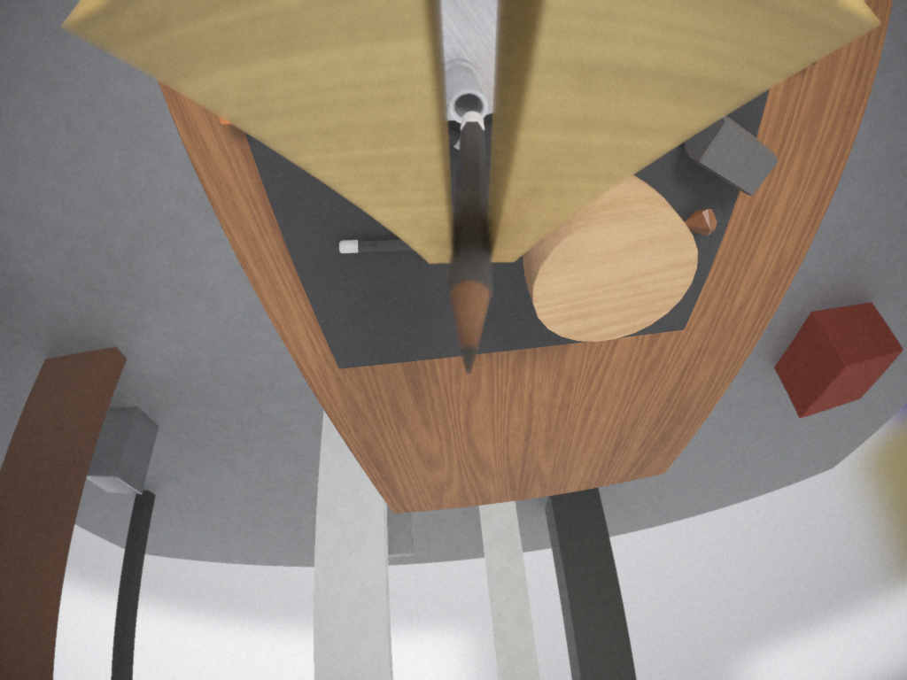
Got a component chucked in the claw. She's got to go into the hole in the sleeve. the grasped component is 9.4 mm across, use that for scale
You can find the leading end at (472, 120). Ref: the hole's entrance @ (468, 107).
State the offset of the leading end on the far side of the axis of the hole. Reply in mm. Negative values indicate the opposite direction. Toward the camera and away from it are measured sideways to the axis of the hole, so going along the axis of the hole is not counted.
0.6
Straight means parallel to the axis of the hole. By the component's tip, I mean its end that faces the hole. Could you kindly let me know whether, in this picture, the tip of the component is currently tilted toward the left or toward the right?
The tip is tilted toward the right.
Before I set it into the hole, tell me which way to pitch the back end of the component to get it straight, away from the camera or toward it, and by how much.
Away from the camera by 7°
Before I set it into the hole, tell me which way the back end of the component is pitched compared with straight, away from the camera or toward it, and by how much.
Toward the camera by 7°
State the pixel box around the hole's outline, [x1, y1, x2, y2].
[454, 94, 482, 119]
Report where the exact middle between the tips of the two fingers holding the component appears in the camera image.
(470, 239)
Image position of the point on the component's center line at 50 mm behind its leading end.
(472, 165)
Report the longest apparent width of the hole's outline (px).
28 px
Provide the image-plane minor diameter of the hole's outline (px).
25 px
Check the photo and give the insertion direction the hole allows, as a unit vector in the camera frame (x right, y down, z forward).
[-0.08, -0.76, 0.65]
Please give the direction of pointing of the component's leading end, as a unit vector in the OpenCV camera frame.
[0.05, -0.71, 0.71]
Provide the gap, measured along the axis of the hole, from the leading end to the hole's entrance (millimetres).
15.3 mm
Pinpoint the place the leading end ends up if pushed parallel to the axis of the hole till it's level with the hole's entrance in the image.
(468, 108)
